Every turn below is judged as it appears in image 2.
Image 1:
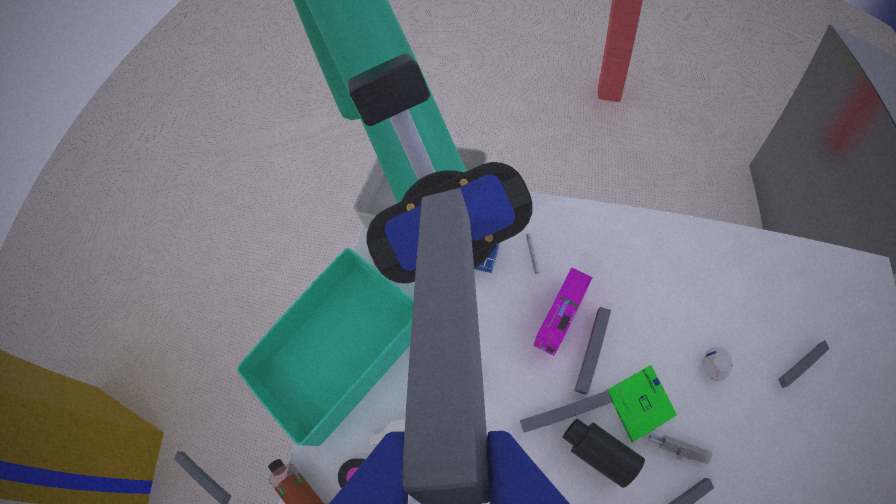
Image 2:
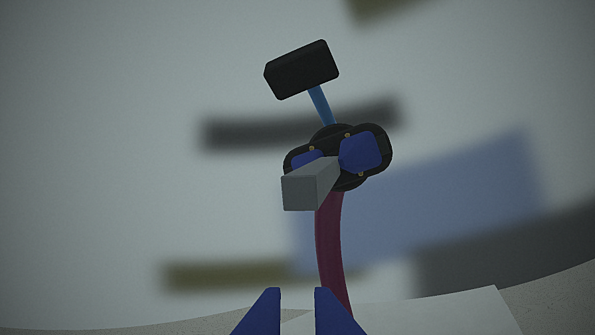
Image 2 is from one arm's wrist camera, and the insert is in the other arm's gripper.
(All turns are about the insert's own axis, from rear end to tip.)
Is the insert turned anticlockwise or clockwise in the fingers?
Clockwise
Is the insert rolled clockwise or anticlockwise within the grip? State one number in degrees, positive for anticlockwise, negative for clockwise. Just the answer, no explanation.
-16
